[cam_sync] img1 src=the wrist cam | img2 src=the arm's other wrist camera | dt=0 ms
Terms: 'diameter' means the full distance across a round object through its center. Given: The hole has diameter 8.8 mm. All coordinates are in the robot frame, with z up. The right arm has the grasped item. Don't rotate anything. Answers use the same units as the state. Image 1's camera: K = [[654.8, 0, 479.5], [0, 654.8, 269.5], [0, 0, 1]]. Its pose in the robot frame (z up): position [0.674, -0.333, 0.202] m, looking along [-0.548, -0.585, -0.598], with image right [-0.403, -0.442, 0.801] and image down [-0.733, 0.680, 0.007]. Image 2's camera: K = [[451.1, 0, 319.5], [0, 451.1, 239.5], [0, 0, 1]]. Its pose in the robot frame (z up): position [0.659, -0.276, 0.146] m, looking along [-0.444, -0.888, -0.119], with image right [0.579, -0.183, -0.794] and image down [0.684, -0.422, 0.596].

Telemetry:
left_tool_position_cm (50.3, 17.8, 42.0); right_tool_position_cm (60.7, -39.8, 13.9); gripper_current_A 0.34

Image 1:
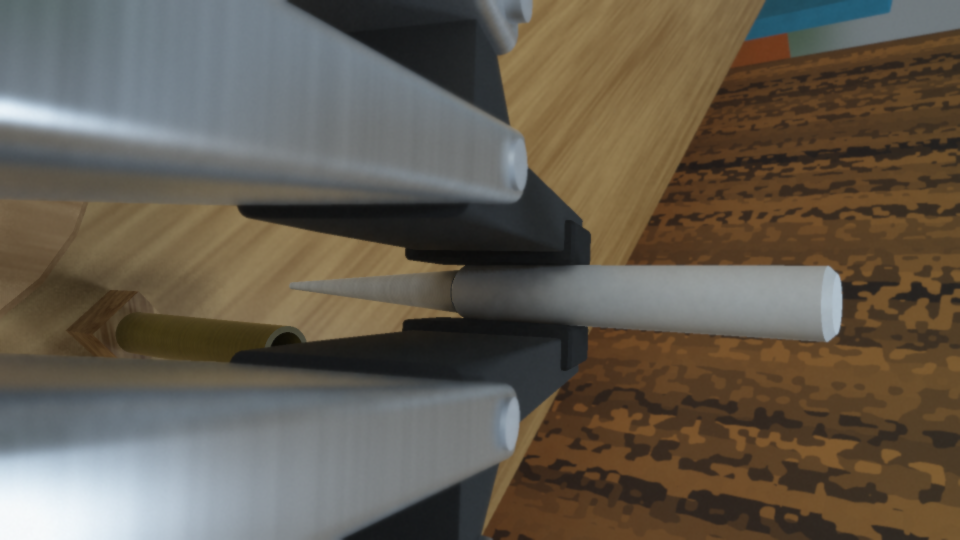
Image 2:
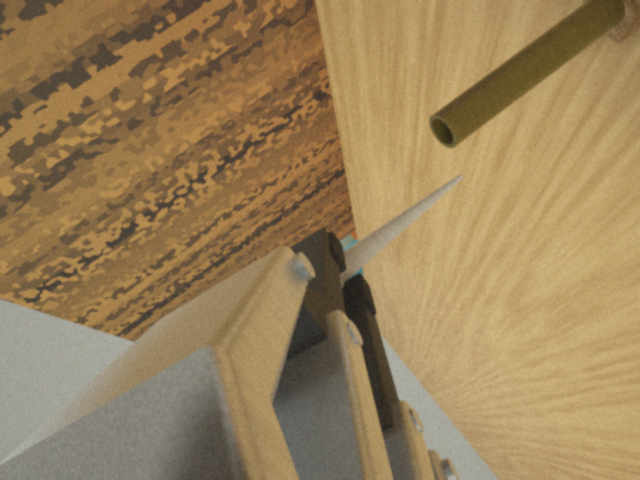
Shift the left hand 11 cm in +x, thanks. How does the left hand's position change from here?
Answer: (11.0, 0.0, 0.0)

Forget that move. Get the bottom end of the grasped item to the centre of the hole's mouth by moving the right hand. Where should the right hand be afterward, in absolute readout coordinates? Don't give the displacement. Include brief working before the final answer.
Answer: Now at (60.7, -39.8, 13.9)
Move by (-1.0, 1.0, -0.2)
x: 60.7 - 1.0 = 59.7
y: -39.8 + 1.0 = -38.8
z: 13.9 - 0.2 = 13.7
Final answer: (59.7, -38.8, 13.7)
